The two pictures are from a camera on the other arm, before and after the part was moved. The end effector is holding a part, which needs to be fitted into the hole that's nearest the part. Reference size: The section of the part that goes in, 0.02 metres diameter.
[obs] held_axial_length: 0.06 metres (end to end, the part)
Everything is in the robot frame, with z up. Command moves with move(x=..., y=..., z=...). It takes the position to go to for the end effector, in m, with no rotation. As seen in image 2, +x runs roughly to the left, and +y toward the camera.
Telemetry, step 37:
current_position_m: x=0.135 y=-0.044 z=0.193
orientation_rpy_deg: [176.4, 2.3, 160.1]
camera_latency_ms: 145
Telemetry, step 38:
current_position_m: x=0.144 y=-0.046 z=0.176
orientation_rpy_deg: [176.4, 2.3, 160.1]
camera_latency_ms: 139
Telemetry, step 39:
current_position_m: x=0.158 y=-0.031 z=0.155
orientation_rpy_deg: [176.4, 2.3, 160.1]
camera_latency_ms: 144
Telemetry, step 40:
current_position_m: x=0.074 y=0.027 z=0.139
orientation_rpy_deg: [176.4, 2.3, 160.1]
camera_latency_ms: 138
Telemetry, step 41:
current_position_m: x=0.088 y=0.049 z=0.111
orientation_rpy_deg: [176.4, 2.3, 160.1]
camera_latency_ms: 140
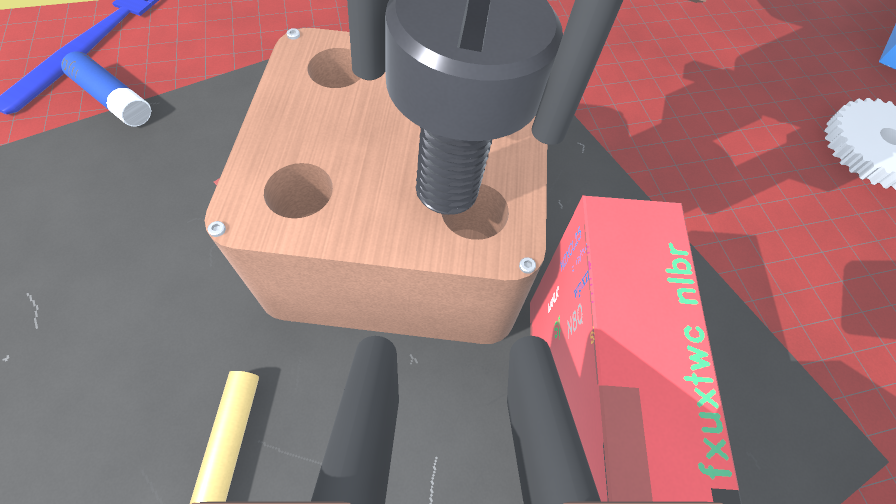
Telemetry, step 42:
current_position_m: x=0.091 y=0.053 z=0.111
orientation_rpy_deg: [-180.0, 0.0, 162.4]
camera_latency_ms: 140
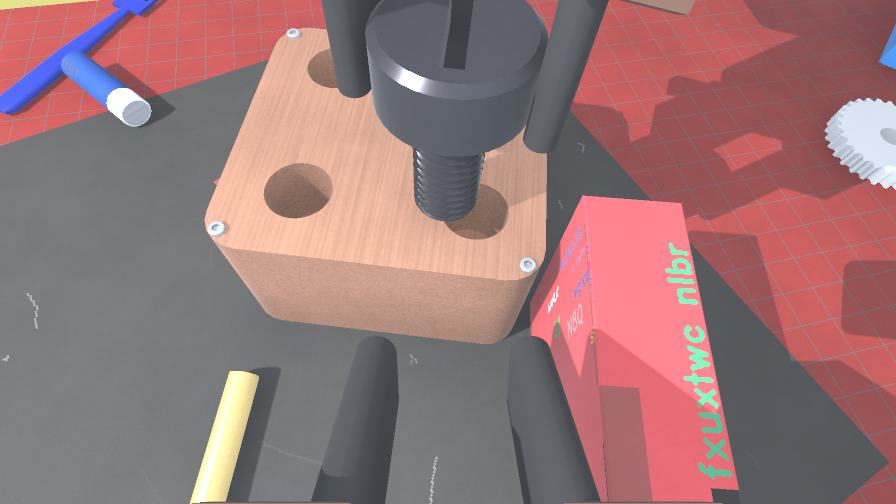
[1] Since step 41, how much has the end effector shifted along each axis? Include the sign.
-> x=0.003 y=0.004 z=0.000
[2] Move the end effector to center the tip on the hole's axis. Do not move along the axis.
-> move(x=0.082, y=0.055, z=0.111)
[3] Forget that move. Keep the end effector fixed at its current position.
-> move(x=0.091, y=0.053, z=0.111)
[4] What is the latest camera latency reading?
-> 140 ms
